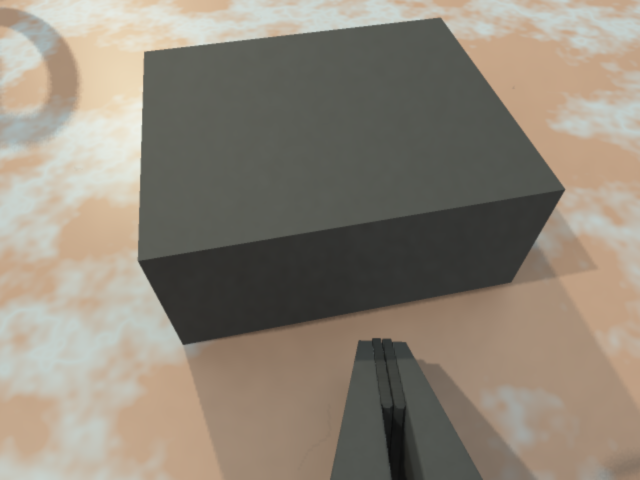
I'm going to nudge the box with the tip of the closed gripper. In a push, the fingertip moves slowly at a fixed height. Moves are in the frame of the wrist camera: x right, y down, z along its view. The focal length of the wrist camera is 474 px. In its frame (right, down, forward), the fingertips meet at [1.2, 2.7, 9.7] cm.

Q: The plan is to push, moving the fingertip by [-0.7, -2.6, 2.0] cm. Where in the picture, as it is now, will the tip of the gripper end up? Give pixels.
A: [342, 245]

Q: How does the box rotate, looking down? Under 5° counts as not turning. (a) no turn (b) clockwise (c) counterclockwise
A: a
